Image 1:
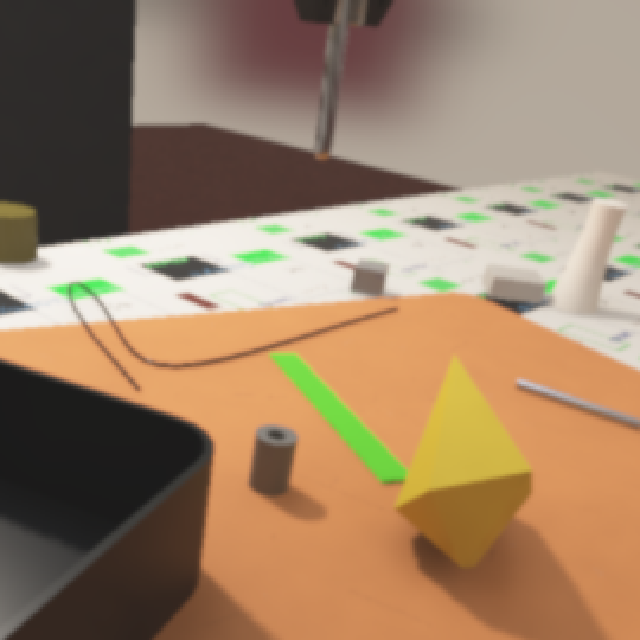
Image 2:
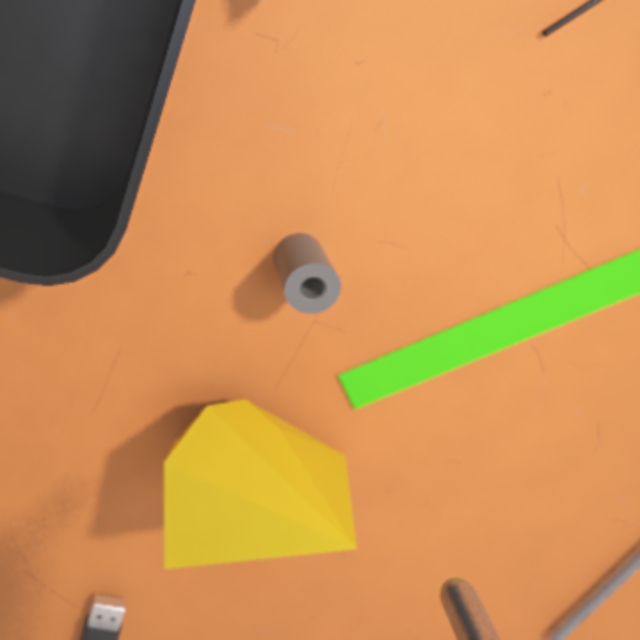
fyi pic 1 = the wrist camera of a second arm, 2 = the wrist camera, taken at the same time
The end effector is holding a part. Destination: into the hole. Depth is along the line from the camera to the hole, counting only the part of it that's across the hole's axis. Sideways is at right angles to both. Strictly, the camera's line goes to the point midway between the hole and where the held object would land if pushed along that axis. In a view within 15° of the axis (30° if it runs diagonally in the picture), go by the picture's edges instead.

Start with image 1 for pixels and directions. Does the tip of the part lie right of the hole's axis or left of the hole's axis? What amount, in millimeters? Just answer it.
left, 0.4 mm
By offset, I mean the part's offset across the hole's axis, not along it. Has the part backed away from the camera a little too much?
Yes
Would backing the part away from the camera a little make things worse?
Yes
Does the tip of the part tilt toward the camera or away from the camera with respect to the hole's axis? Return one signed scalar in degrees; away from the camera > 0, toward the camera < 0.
+1
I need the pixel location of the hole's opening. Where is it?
(276, 434)
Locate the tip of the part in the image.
(321, 159)
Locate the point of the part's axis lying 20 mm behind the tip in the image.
(332, 78)
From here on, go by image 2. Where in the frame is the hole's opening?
(312, 289)
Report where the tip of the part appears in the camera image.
(452, 582)
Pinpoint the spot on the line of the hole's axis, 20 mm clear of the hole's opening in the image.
(330, 327)
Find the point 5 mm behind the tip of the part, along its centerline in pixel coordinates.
(467, 615)
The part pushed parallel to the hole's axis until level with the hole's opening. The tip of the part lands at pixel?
(315, 287)
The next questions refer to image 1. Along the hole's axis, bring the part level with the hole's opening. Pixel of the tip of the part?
(275, 433)
